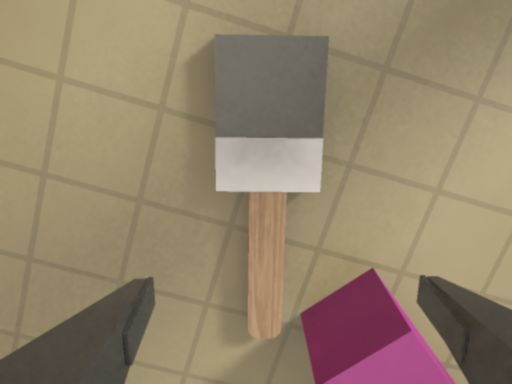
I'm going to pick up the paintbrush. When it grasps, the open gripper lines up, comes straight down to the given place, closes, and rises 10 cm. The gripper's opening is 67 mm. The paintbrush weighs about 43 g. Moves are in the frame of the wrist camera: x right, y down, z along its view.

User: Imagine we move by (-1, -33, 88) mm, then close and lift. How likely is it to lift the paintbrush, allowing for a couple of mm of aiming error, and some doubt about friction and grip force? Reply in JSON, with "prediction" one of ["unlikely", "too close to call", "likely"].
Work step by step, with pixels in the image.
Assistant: Open fingertips: (197, 173) and (343, 173)
Their height above the table: 19 mm
Way in: clear.
Between the pads: nothing. They close 6 mm short of it.
Answer: {"prediction": "unlikely"}

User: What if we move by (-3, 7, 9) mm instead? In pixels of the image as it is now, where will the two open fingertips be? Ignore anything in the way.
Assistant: (150, 307) and (394, 305)

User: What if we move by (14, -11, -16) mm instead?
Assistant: (201, 257) and (508, 255)

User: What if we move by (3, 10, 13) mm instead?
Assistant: (174, 315) and (409, 313)
